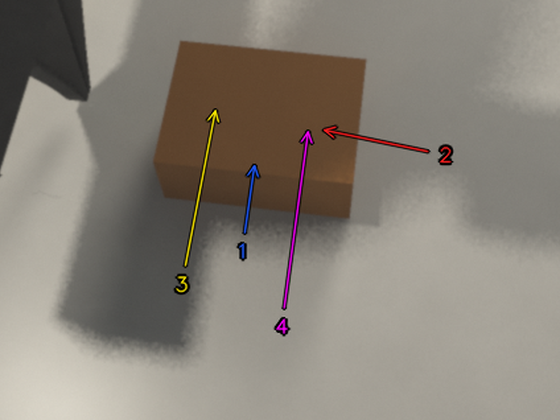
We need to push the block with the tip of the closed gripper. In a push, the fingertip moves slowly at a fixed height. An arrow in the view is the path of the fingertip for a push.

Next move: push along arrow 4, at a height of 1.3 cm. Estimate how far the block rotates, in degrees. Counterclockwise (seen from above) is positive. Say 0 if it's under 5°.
34
